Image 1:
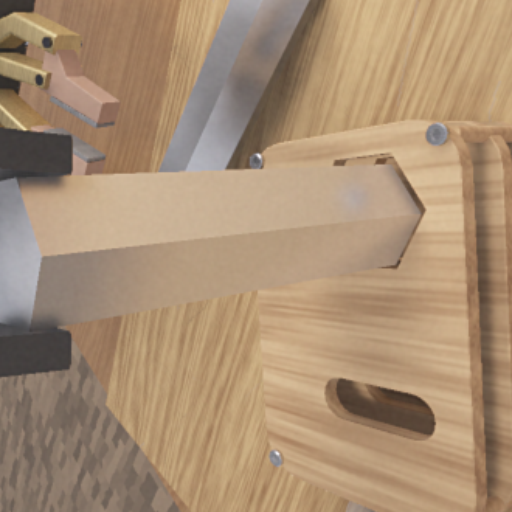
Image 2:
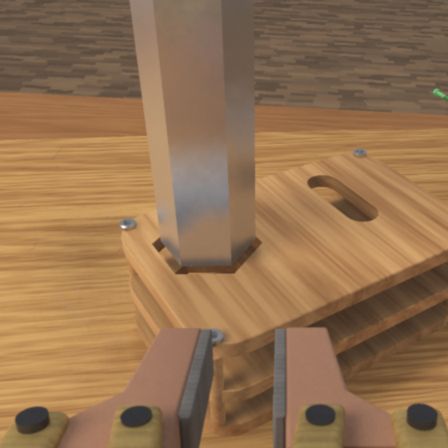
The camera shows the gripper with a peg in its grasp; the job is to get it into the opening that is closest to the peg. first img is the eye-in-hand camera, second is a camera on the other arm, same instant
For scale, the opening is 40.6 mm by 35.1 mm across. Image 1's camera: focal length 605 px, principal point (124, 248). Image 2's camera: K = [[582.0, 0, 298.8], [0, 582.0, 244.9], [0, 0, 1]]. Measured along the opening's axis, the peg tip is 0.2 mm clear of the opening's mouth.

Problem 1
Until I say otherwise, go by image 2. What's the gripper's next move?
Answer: It's lined up and straight, so slide it straight in.
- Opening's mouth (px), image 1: (364, 212)
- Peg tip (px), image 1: (368, 215)
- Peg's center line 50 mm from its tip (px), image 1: (252, 228)
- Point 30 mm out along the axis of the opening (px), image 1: (299, 219)
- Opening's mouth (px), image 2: (207, 243)
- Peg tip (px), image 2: (208, 240)
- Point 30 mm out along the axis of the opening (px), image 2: (203, 172)
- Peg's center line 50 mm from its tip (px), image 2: (199, 115)
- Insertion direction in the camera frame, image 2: [-0.04, 0.80, 0.60]
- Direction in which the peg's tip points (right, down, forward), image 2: [-0.04, 0.79, 0.61]
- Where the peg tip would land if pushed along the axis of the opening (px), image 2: (208, 240)
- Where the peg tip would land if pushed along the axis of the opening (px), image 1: (368, 215)
